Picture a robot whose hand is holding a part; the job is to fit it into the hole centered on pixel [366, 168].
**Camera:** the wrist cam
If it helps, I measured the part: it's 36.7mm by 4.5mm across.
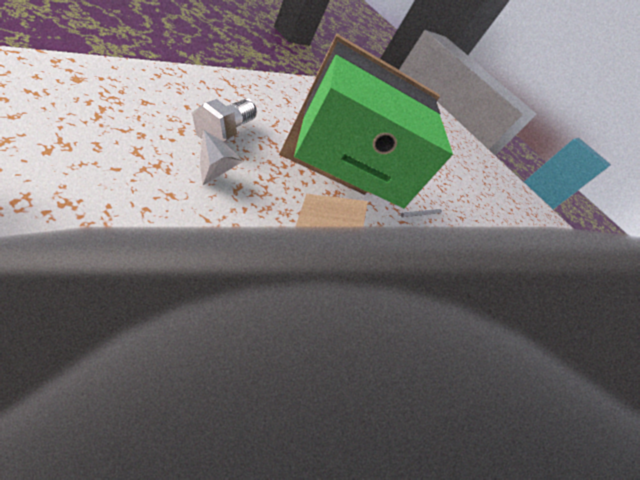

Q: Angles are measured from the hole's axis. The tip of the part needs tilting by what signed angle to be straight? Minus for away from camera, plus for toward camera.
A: -4.6°

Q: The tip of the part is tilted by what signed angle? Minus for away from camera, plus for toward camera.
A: +4.6°

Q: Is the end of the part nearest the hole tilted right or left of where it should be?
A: right

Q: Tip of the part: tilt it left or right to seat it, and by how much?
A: Left by 6.9°

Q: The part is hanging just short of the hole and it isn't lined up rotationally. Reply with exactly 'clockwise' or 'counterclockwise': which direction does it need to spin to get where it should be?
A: clockwise

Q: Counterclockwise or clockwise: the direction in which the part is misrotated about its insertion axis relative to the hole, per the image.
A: counterclockwise

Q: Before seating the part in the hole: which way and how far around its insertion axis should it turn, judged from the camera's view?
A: clockwise 26.7°

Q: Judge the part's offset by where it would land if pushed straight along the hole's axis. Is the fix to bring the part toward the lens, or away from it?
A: Away from the lens, 2.5 mm.

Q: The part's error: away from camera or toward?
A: Toward the camera.

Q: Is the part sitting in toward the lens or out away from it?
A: in

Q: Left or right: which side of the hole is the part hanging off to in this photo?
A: left

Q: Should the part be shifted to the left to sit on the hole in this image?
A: No
